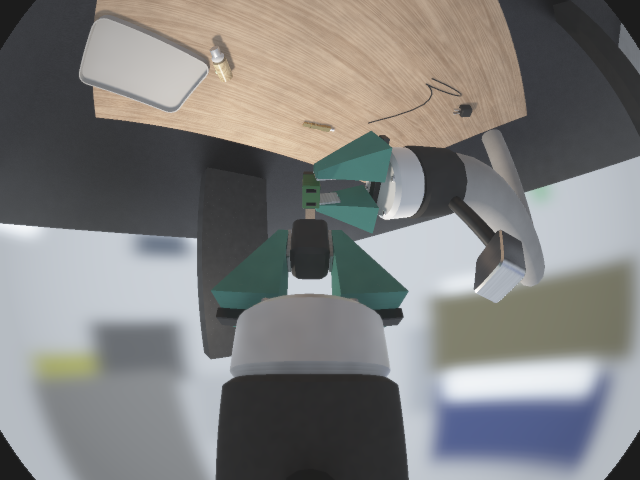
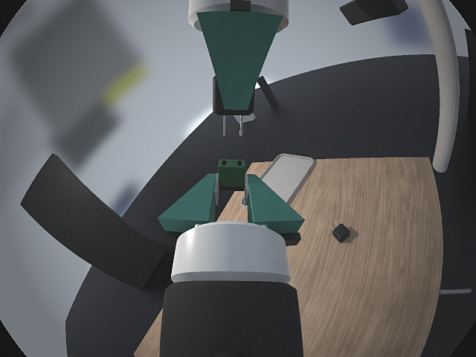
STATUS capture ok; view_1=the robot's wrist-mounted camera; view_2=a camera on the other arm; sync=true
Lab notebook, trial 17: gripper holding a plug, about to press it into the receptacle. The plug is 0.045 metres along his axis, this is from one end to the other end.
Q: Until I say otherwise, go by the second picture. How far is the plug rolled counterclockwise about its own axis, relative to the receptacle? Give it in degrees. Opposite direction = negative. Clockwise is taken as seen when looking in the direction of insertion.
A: 0

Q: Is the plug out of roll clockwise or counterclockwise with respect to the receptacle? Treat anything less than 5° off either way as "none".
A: none
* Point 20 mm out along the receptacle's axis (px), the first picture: (311, 213)
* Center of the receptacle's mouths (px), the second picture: (232, 162)
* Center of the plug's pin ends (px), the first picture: (310, 216)
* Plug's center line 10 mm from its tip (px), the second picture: (232, 122)

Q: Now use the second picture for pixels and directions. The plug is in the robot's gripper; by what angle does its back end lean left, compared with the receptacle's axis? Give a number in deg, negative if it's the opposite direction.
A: 0
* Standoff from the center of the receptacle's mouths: 23.4 mm
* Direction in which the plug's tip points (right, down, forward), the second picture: [-0.03, 0.84, 0.54]

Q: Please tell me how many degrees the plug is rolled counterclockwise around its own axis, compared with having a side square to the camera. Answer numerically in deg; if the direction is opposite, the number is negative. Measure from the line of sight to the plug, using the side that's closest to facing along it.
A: 0
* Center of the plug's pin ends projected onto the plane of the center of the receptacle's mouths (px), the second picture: (232, 162)
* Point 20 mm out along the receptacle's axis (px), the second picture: (232, 139)
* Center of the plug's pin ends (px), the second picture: (232, 135)
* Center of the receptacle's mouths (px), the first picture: (311, 197)
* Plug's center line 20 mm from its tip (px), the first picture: (310, 236)
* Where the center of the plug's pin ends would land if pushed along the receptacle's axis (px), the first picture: (310, 197)

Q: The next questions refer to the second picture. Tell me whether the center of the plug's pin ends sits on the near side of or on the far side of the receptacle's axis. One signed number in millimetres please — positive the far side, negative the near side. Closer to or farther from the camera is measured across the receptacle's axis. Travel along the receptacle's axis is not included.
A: 0.5

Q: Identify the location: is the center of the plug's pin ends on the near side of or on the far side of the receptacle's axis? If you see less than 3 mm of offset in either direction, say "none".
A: none
